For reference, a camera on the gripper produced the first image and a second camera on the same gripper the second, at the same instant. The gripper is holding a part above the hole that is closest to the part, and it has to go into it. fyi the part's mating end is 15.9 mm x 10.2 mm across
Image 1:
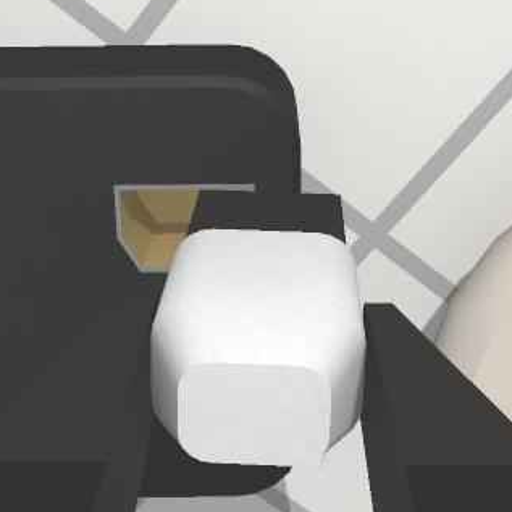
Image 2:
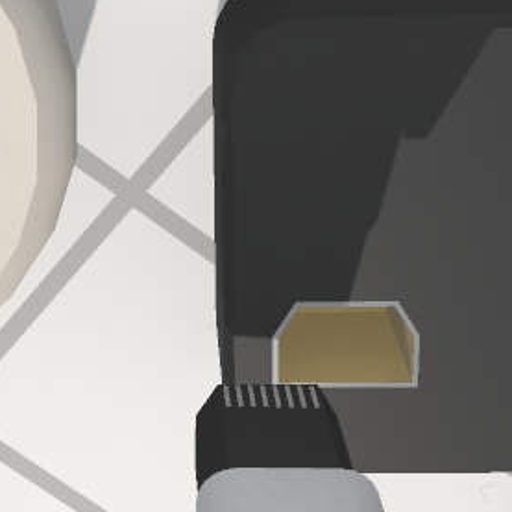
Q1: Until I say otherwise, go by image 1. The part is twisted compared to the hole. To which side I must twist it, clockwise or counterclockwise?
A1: Counterclockwise

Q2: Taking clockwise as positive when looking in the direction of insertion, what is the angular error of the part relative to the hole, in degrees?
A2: 2°

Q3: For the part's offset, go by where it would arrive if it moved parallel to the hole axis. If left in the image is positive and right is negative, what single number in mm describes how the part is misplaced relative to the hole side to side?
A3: -9.9 mm

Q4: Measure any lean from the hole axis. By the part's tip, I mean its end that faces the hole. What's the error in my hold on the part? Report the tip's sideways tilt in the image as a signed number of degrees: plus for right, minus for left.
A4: 2°

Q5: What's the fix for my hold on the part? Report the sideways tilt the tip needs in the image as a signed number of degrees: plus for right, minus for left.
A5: -2°

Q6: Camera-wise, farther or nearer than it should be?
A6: Nearer

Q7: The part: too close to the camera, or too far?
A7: Too close

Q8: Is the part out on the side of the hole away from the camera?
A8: No
